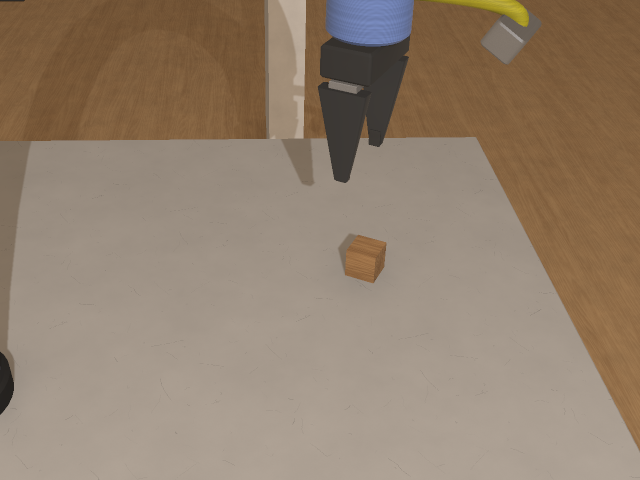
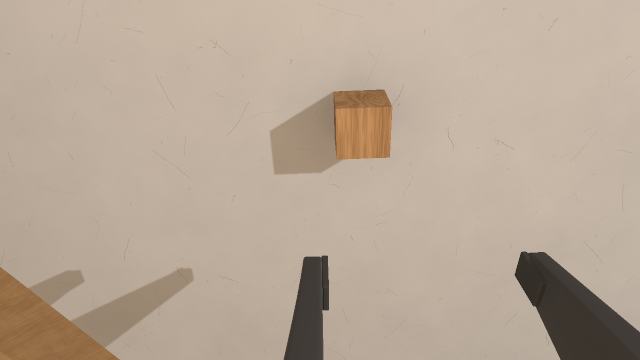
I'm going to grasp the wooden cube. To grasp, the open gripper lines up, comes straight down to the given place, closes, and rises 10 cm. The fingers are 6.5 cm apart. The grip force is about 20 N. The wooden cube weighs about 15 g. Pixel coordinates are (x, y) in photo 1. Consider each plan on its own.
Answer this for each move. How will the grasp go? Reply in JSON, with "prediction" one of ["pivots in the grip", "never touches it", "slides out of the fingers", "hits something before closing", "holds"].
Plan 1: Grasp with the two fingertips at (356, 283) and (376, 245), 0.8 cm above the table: {"prediction": "holds"}
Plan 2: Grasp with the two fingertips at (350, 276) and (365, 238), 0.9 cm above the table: {"prediction": "holds"}
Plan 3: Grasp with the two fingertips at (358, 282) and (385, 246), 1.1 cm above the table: {"prediction": "holds"}
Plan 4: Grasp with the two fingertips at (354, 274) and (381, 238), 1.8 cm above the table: {"prediction": "holds"}
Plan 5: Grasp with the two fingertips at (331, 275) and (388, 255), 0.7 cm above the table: {"prediction": "holds"}
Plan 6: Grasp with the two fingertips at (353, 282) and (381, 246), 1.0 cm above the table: {"prediction": "holds"}
